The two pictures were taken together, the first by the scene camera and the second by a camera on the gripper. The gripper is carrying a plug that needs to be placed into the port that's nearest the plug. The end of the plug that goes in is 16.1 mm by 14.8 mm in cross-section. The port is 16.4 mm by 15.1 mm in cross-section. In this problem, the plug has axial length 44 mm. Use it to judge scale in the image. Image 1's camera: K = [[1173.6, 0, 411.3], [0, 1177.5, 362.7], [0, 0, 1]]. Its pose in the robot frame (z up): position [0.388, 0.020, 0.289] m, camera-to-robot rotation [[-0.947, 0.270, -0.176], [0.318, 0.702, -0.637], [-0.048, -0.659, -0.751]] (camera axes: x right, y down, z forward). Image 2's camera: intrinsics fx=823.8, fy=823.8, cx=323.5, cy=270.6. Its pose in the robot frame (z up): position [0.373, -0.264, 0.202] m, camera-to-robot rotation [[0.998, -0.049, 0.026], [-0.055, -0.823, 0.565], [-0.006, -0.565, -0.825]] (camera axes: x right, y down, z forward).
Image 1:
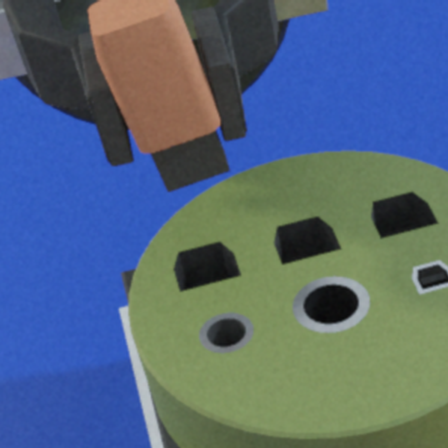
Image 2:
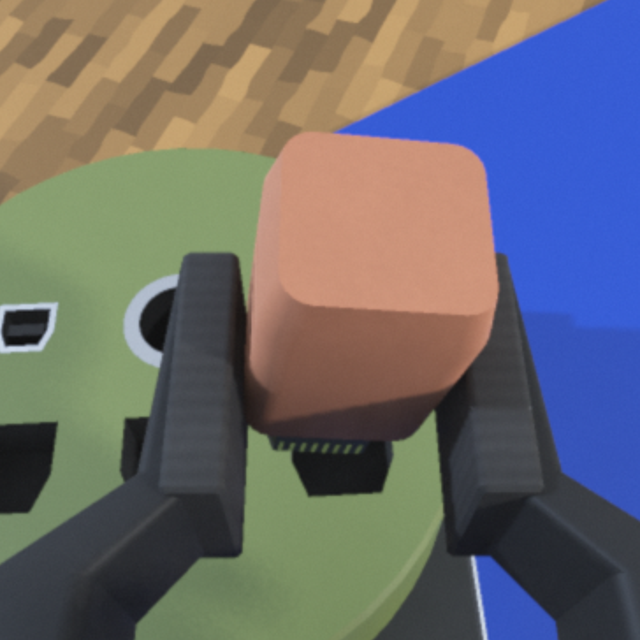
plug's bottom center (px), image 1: x=195, y=166
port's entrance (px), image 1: x=205, y=264
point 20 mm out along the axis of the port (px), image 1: x=190, y=207
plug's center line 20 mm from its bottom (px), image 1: x=166, y=98
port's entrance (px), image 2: x=342, y=449
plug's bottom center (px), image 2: x=317, y=396
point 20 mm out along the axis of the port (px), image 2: x=343, y=394
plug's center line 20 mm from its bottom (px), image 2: x=342, y=334
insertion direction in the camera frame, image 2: [0.01, 0.57, 0.82]
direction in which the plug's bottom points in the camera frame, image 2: [-0.14, 0.47, 0.87]
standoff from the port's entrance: 29 mm
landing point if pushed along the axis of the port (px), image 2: x=319, y=476
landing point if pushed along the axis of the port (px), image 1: x=215, y=250

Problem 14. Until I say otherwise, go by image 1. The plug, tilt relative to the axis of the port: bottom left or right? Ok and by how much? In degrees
8° right

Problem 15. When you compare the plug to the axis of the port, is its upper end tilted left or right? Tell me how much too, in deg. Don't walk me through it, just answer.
8° left

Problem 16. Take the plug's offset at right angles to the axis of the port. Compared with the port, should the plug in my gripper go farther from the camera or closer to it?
It should go closer to the camera.

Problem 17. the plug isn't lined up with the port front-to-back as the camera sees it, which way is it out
back, away from the camera

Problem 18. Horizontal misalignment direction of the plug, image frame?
right

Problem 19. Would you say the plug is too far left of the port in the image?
No

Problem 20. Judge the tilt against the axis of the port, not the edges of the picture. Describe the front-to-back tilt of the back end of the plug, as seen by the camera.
Leaning away from the camera

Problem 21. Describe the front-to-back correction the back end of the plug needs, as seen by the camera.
Leaning toward the camera

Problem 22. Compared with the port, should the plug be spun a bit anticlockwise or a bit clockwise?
anticlockwise

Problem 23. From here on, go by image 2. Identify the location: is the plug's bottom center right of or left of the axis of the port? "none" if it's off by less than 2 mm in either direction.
left

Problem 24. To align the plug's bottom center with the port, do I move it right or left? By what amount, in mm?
4 mm right
